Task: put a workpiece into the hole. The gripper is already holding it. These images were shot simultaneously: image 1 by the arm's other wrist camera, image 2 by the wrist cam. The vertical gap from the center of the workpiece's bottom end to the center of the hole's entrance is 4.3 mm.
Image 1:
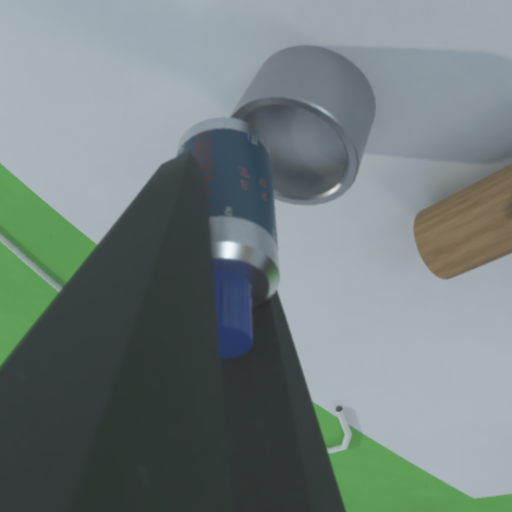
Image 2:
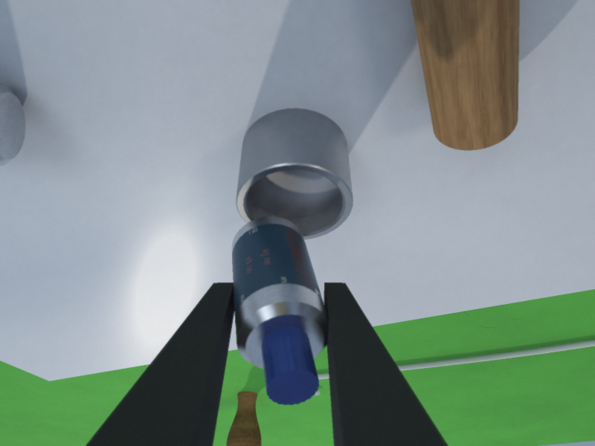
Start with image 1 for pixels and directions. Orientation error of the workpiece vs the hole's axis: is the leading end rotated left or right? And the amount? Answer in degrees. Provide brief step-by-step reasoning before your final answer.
Leading end at [223, 149]
50 mm back along its center line: [221, 329]
If it were straight, that would be at [122, 317]
The difference has a component of 92.4 px right
At about 5.59 px/mm, that's 92.4 / 5.59 = 16.5 mm
Its back end leans asin(16.5 / 50) = 19° that way, so its leading end points left
So: 19° left
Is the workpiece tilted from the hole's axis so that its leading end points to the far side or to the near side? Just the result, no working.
far side
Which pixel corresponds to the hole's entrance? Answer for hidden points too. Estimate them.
[288, 155]
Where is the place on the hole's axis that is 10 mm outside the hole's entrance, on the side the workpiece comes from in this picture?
[275, 182]
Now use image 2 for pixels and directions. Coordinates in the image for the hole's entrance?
[294, 206]
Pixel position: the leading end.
[267, 244]
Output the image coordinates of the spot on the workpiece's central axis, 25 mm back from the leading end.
[277, 298]
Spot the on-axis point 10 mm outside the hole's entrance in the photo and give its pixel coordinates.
[294, 234]
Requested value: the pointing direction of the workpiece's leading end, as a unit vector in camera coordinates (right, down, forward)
[-0.15, -0.52, 0.84]
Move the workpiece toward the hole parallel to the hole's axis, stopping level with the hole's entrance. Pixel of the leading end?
[268, 232]
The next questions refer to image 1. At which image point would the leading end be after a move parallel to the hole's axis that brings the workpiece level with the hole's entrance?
[230, 138]
